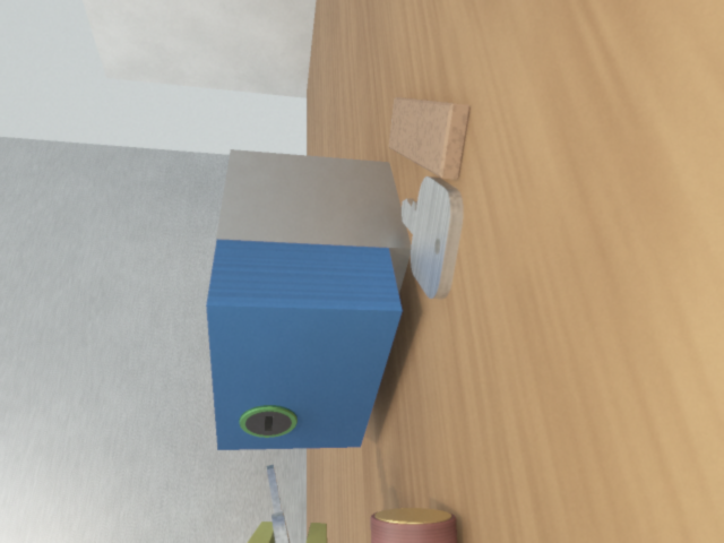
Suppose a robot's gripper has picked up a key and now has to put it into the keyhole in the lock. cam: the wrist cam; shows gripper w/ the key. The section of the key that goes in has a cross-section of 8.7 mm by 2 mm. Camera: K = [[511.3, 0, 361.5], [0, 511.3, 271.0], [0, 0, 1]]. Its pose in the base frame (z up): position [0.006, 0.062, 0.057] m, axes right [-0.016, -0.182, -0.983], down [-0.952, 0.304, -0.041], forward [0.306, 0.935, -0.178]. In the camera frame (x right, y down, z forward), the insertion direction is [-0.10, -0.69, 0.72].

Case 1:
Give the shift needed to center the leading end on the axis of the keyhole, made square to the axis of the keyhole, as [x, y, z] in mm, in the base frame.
[0.1, -0.2, 1.0]

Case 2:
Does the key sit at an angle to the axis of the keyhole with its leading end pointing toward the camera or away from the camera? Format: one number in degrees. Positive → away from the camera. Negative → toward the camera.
+5

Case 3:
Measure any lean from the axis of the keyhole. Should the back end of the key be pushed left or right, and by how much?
Left, 10°

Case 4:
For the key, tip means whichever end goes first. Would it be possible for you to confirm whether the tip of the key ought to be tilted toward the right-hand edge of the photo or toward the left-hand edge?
It ought to be tilted toward the right-hand edge.

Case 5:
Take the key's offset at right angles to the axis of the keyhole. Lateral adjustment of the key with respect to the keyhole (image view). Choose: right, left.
Left

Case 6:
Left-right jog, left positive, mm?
1.0 mm

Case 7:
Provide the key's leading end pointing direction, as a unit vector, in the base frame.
[0.81, 0.55, 0.18]

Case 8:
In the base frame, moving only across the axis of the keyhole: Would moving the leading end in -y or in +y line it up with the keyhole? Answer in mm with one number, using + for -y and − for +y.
+0.2
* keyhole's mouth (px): (268,423)
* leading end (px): (270,467)
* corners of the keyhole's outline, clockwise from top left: (265,416), (272,416), (271,430), (264,431)
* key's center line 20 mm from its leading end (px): (282,533)
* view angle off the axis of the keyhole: 60°
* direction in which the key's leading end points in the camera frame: [-0.29, -0.61, 0.74]
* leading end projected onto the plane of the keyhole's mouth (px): (271,424)
